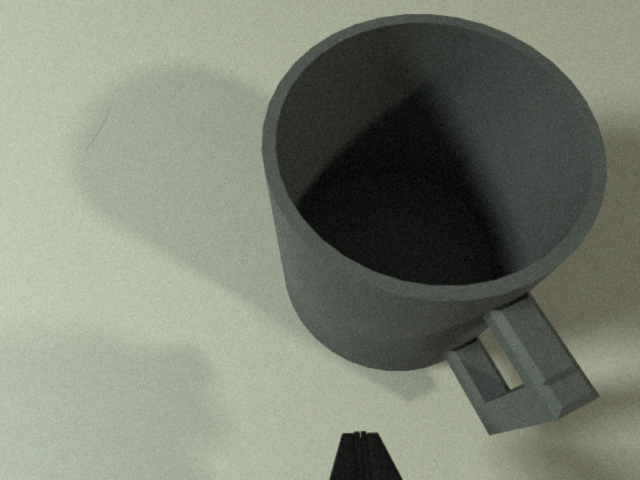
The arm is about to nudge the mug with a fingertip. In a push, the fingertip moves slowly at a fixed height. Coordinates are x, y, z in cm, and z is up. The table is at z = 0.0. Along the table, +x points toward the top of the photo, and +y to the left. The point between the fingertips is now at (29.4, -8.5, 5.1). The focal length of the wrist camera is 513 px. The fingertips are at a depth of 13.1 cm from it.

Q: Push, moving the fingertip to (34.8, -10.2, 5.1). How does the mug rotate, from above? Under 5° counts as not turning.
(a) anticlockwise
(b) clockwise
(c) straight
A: c

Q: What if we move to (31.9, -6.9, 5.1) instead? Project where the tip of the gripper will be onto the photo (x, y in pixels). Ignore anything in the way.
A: (301, 348)
